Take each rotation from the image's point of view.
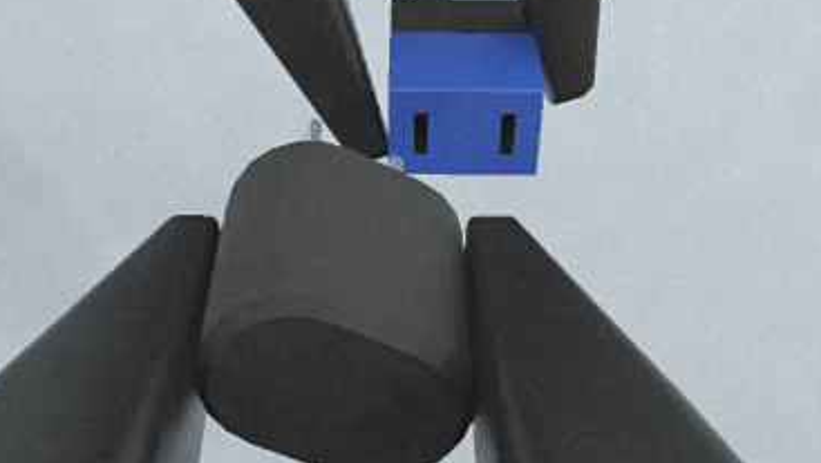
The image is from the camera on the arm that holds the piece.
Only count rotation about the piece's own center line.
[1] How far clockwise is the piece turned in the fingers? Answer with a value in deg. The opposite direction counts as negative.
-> 27.2
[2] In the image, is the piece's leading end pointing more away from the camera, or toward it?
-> away
